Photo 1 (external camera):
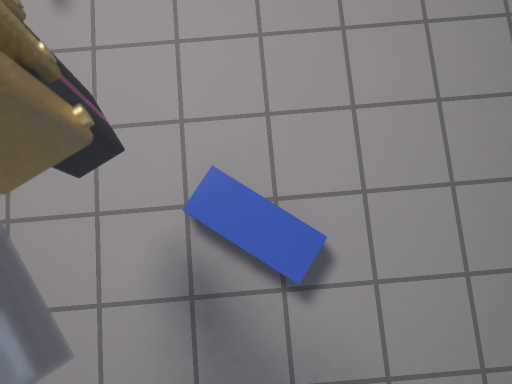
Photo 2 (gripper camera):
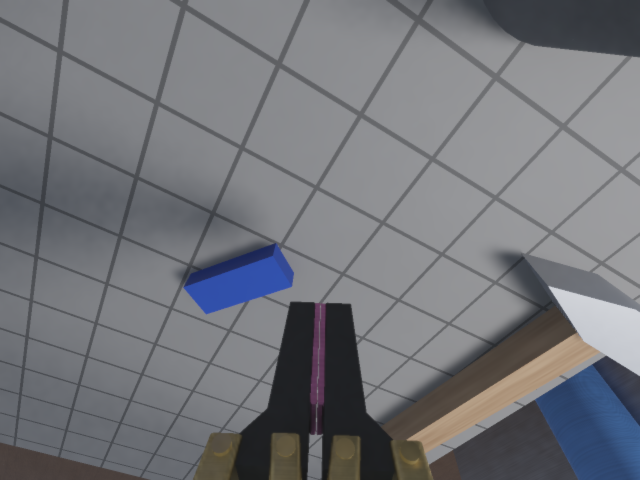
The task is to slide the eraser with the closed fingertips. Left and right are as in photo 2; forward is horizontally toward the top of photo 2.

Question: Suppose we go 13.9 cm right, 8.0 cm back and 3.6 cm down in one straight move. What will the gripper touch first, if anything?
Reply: Nothing
